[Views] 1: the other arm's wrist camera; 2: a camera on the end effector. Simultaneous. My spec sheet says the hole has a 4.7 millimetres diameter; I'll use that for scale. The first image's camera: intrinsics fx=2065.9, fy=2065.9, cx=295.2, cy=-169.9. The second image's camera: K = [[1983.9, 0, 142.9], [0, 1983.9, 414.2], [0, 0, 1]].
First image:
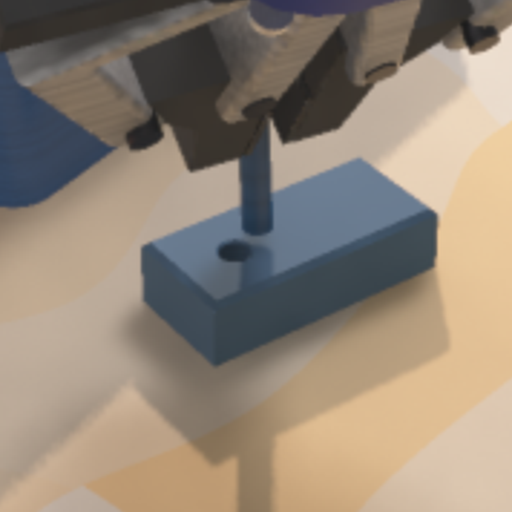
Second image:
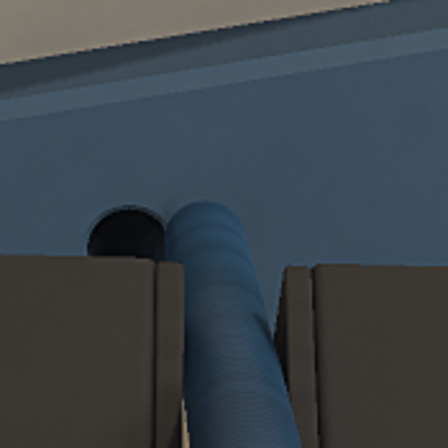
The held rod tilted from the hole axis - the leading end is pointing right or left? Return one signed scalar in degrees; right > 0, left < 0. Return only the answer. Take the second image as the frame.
1
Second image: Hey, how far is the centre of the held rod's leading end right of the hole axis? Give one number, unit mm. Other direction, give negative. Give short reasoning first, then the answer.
Leading end at [204, 239], hole at [128, 251]
Gap along the axis ≈ 1.9 mm
Pushed straight in, it lands at [201, 229]
Its miss has a component of 75.9 px right
Scale that way ≈ 17.84 px/mm
Offset = 75.9 / 17.84 = 4.3 mm
Answer: 4.3
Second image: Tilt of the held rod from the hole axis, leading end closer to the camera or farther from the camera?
farther
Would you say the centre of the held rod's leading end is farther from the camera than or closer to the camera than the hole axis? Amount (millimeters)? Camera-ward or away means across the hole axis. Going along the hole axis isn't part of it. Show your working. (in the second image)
The second image: leading end at [204, 239], hole at [128, 251]
The first image: leading end at [257, 226], hole at [234, 250]
Let g be the gap along the axis, d the offset away from the second image's camera, and s the offset to the right in the second image
s ≈ 4.3 mm
In the second image it looks 0.0 mm out along the axis: 0.31 g + 0.95 d - 0.06 s = 0.0
In the first image it looks 3.3 mm out along the axis: 0.81 g - 0.46 d + 0.35 s = 3.3
Solving: g = 2.0 mm, d = -0.4 mm
Answer: 0.4 mm closer
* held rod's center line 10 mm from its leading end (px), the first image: [255, 165]
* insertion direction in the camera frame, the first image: [-0.01, 0.91, 0.41]
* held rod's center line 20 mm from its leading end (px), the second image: [227, 357]
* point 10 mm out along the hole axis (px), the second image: [137, 310]
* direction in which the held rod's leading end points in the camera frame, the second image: [-0.02, -0.35, 0.94]
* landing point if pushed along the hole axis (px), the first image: [257, 238]
